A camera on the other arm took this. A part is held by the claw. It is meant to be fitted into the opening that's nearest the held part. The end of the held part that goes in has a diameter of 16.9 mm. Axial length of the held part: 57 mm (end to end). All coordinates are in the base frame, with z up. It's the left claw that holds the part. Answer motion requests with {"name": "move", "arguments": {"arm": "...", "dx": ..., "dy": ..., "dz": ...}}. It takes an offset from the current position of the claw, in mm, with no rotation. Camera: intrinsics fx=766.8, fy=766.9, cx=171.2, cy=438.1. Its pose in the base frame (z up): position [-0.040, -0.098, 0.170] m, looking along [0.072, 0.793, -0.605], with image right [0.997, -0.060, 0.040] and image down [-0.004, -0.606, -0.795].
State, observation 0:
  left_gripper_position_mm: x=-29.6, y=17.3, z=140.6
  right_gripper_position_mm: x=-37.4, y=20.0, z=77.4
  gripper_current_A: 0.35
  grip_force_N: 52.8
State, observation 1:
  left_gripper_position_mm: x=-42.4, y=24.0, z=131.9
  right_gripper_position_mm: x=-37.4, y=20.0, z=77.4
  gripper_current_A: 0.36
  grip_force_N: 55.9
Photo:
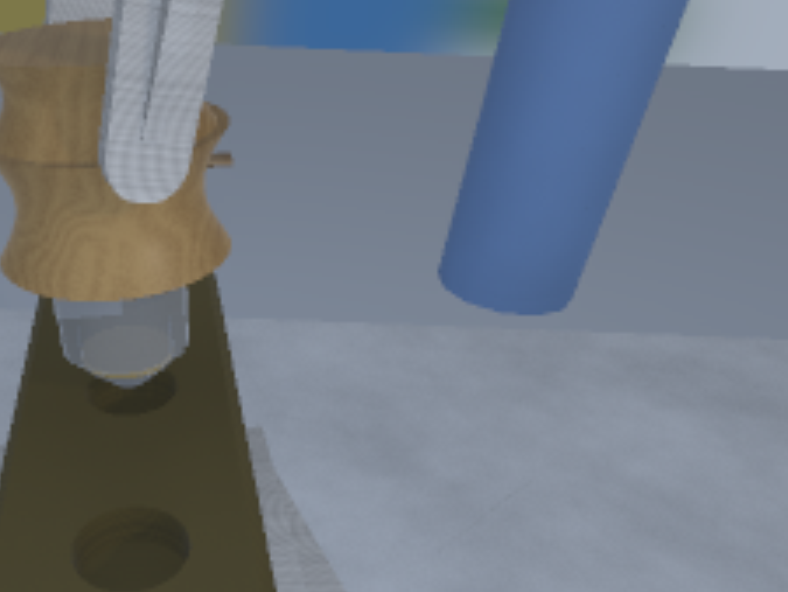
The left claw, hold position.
{"name": "move", "arguments": {"arm": "left", "dx": 0.0, "dy": 0.0, "dz": 0.0}}

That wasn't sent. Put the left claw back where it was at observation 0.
{"name": "move", "arguments": {"arm": "left", "dx": 12.8, "dy": -6.7, "dz": 8.7}}
